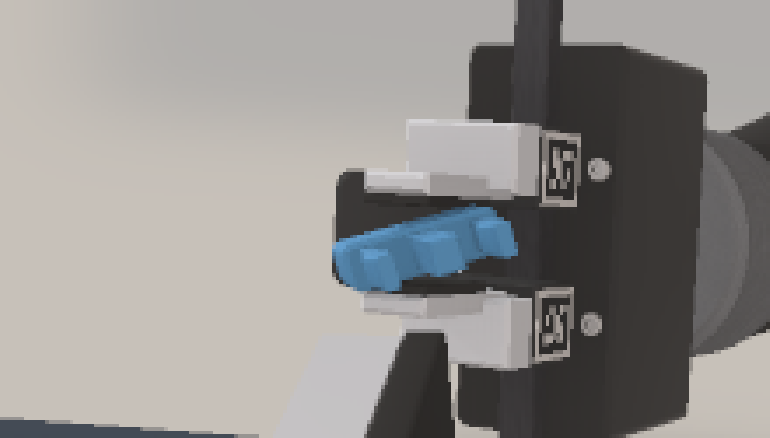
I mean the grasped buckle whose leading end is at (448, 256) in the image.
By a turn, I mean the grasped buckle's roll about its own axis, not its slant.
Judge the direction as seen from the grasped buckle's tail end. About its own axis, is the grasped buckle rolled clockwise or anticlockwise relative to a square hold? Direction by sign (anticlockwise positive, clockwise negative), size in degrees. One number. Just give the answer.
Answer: -18
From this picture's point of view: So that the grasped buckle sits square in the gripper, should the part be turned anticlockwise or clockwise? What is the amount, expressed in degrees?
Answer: 18° clockwise
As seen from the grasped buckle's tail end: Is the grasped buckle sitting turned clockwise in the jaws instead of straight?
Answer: Yes
